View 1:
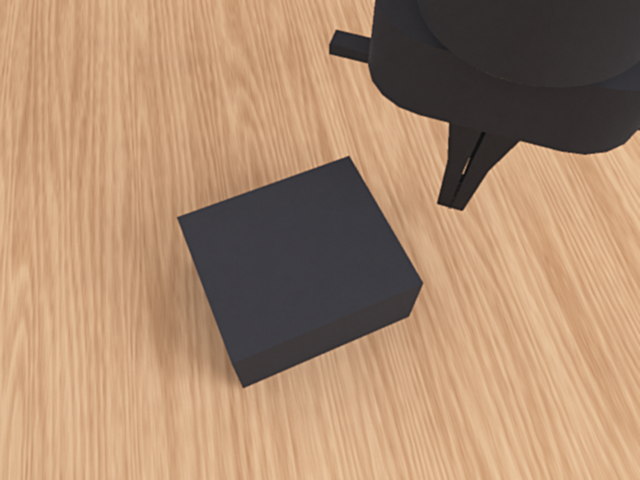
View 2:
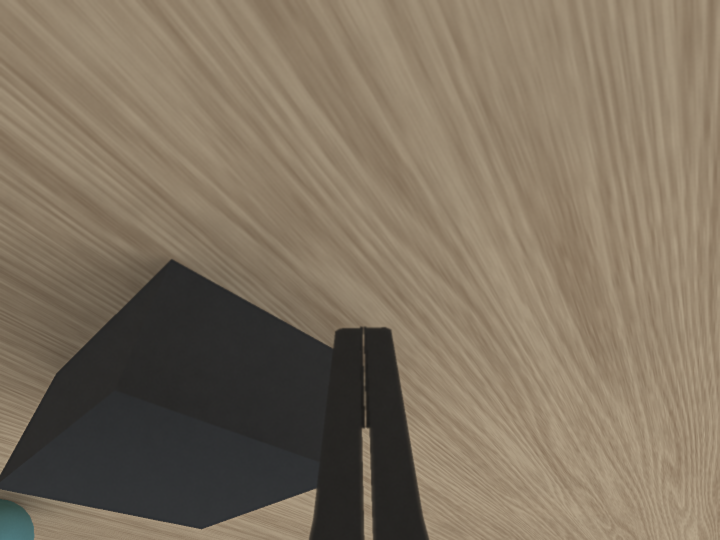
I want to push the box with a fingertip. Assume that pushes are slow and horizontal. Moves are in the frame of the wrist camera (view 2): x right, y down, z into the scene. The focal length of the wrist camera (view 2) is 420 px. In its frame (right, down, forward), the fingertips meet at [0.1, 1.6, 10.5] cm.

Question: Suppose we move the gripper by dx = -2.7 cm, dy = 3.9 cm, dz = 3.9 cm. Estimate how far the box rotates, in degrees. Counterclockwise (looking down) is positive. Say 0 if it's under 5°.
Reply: -16

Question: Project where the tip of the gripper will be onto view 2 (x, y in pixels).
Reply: [284, 430]

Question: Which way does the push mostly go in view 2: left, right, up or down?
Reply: down

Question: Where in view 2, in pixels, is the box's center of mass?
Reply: [189, 418]
